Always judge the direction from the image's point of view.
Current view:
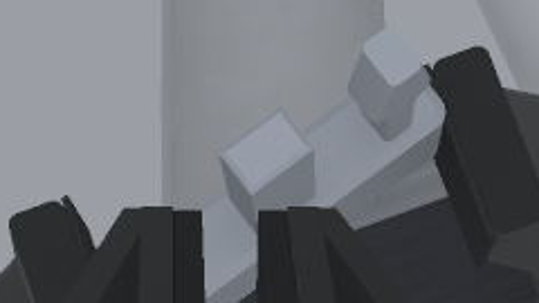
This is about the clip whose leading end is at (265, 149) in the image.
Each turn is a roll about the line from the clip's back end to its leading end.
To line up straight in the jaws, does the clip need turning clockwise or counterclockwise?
clockwise

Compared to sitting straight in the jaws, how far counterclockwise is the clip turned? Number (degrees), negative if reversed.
17
